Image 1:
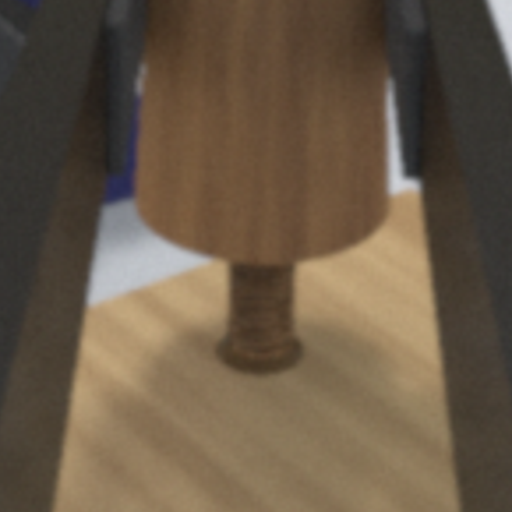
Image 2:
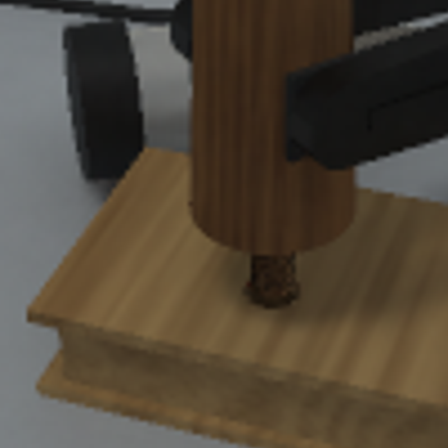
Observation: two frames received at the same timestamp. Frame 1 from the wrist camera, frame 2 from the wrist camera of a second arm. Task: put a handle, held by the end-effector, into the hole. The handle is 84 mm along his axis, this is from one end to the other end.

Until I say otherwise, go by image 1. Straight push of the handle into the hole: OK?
Yes. It's lined up and straight, so guide it straight in.
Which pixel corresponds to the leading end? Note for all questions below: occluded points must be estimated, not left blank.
(260, 340)
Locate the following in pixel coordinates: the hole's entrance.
(260, 350)
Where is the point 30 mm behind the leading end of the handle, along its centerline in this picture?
(266, 16)
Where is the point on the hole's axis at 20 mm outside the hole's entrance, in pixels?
(264, 137)
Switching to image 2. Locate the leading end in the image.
(272, 285)
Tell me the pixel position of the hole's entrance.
(272, 290)
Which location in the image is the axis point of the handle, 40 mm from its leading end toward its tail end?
(272, 24)
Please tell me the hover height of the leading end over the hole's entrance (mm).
1.0 mm
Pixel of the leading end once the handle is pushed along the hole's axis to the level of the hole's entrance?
(272, 290)
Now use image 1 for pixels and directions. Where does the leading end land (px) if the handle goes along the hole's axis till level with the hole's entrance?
(260, 350)
